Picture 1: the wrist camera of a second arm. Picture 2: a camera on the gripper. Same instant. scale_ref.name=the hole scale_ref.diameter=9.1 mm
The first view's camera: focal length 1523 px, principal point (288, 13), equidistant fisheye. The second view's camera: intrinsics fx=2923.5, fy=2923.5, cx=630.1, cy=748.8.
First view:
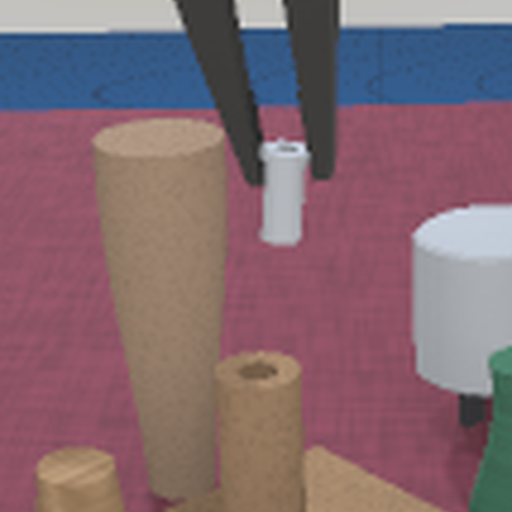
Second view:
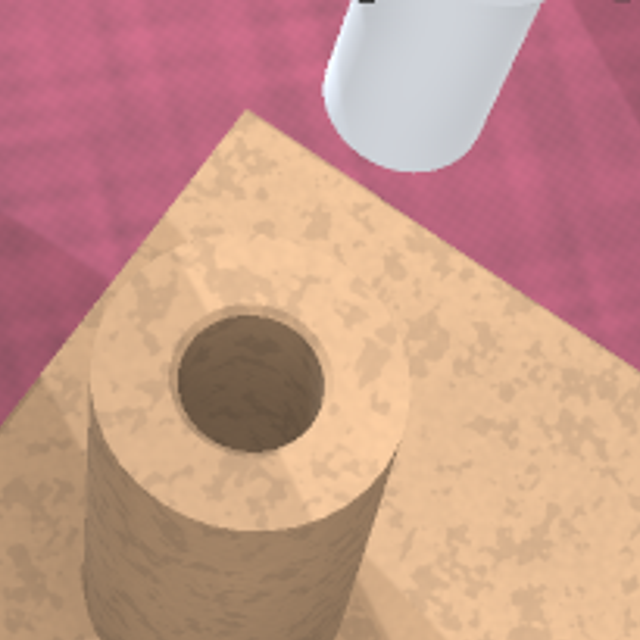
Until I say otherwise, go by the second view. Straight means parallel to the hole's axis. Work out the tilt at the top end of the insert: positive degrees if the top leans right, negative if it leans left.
+4.7°

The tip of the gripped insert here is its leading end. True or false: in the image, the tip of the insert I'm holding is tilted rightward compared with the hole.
False

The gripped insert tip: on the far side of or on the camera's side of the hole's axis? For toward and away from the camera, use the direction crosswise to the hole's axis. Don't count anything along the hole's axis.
far side

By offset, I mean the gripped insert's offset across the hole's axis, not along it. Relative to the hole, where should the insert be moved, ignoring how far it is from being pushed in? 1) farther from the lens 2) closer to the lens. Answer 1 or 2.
2

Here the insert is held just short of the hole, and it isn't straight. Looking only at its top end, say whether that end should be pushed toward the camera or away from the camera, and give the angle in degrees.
Toward the camera, 3.5°

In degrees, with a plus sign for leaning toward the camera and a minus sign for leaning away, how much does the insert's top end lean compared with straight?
-3.5°
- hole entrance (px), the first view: (257, 370)
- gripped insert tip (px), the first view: (280, 238)
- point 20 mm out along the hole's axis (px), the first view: (253, 290)
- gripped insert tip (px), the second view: (404, 98)
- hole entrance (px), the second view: (251, 380)
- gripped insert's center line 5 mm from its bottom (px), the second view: (425, 49)
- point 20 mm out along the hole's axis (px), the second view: (275, 245)
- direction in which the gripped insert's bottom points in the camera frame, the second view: [-0.28, 0.29, 0.92]
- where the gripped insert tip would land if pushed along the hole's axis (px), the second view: (345, 335)
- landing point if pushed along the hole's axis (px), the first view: (286, 366)

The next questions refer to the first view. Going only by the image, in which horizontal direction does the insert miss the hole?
Rightward
